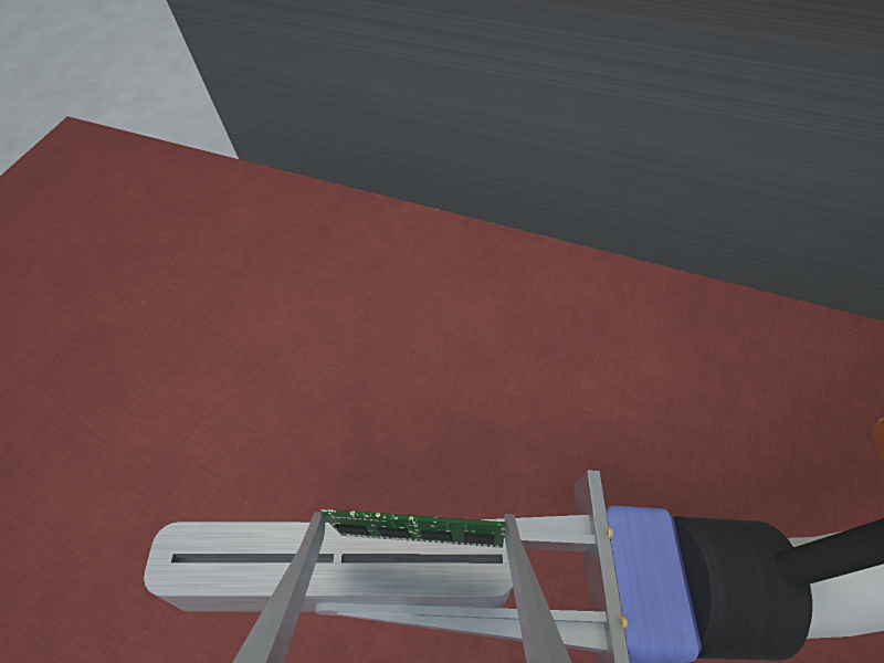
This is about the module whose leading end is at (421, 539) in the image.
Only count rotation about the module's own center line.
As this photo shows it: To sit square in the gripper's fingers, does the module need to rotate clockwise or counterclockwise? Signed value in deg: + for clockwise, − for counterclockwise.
-4
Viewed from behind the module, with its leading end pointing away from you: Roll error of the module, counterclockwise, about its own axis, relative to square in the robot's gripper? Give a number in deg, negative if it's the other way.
-4
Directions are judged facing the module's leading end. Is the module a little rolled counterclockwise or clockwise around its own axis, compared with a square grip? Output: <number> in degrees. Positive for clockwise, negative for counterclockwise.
-4
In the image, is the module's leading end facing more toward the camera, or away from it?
Away
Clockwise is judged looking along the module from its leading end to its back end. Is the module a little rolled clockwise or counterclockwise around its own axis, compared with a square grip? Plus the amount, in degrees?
4° counterclockwise
